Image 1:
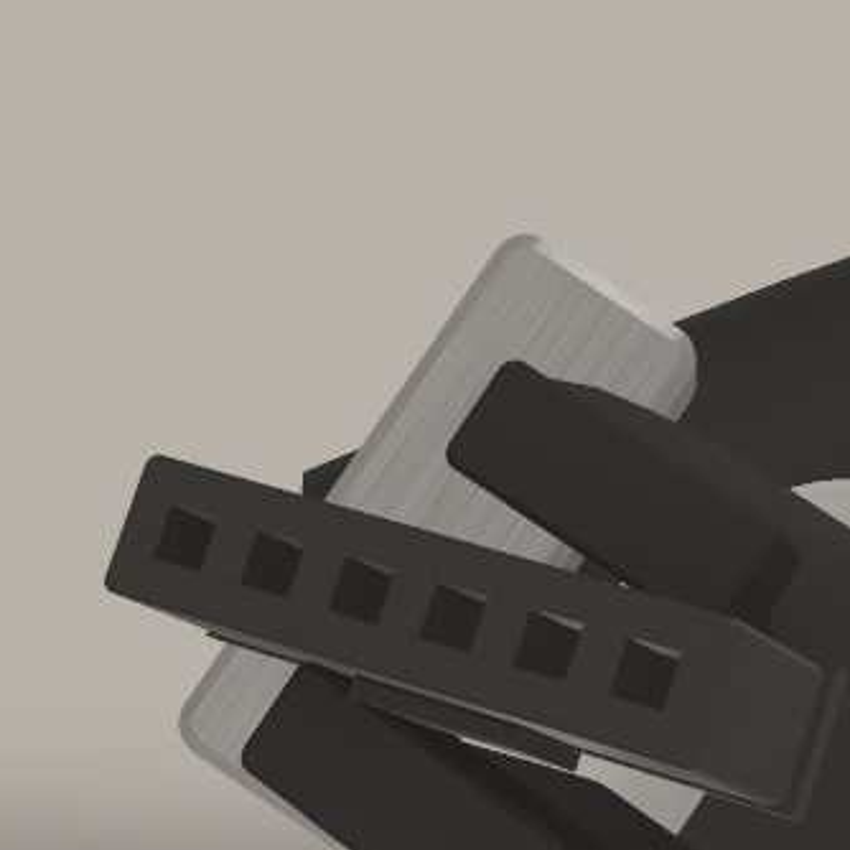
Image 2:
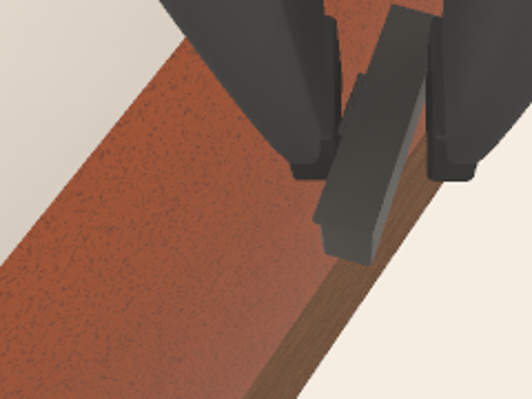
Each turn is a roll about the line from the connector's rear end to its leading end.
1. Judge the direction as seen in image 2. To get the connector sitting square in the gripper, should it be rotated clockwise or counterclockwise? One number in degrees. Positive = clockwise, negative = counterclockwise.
-16
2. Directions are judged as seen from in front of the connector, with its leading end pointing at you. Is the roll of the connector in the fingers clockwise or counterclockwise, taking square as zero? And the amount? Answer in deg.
16° counterclockwise
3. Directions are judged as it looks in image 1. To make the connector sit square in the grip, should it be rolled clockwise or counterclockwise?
clockwise
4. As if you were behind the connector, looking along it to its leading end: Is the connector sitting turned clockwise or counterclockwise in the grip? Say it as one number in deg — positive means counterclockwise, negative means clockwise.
-16
